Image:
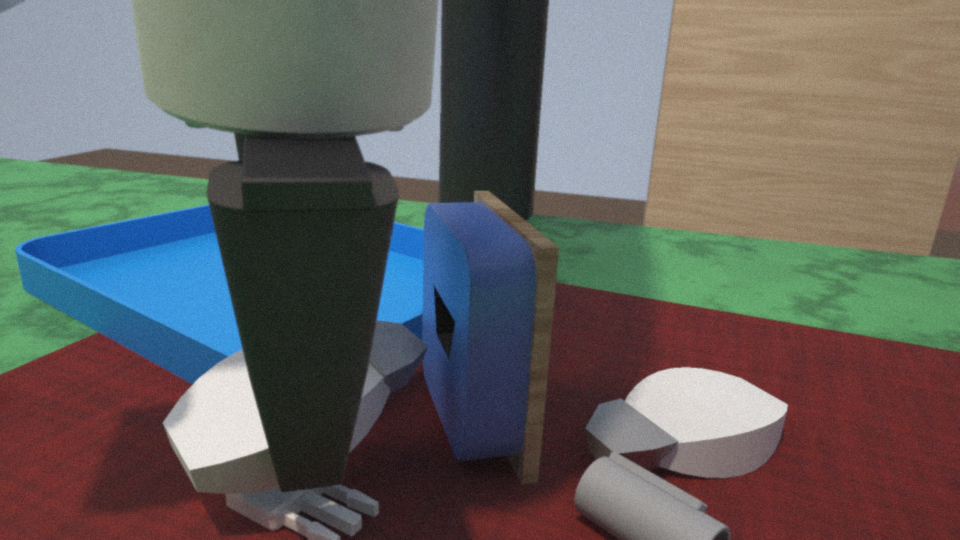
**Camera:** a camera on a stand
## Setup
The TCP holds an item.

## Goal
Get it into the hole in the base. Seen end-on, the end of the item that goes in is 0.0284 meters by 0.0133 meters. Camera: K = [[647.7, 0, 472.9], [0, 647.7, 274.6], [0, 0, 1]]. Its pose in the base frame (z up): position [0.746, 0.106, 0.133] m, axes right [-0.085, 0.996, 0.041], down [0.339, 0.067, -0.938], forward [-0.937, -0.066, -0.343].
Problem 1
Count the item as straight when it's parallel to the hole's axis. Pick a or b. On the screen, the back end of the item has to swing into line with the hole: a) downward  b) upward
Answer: b
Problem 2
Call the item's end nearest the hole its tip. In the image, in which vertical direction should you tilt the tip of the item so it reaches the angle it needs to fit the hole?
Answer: Down
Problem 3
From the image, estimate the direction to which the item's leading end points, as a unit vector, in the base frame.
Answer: [-0.68, 0.71, 0.17]
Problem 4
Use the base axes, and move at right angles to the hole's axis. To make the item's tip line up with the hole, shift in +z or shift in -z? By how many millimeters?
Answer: +z, 5.3 mm
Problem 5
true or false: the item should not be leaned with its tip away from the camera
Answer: true
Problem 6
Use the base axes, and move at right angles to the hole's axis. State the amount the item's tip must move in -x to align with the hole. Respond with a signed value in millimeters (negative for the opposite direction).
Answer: +1.3
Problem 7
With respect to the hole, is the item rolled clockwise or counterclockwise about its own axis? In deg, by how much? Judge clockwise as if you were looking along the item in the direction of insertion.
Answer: clockwise, 11°
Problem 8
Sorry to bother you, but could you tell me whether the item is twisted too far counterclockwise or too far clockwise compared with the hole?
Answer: Clockwise
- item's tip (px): [414, 343]
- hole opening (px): [443, 324]
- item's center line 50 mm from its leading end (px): [272, 411]
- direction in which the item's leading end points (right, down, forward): [0.77, -0.34, 0.54]
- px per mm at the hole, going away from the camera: 0.6
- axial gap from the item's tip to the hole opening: 9.9 mm
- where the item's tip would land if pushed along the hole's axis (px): [443, 340]
